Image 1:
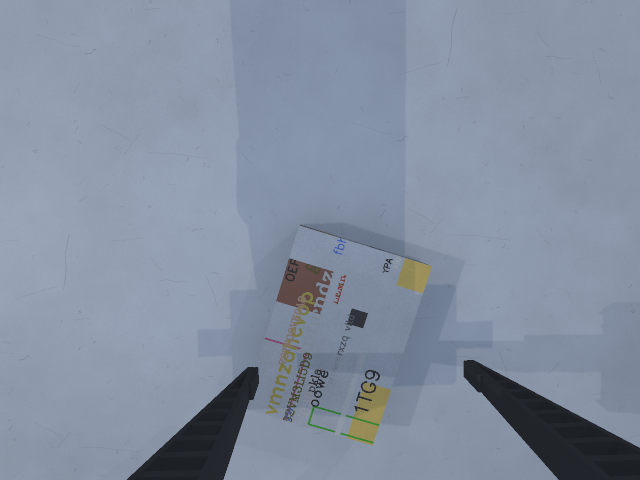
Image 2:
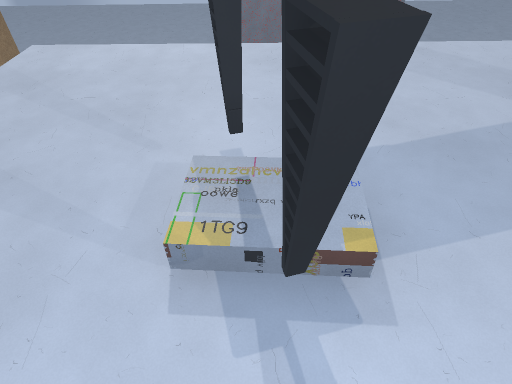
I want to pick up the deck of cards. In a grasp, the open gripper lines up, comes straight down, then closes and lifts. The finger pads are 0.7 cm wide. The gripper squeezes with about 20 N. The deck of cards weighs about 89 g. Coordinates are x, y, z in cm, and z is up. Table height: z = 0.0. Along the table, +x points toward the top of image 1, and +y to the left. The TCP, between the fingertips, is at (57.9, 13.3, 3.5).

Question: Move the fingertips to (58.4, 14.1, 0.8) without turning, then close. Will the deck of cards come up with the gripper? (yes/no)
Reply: yes

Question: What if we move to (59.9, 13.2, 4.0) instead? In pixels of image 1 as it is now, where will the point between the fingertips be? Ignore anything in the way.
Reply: (367, 329)
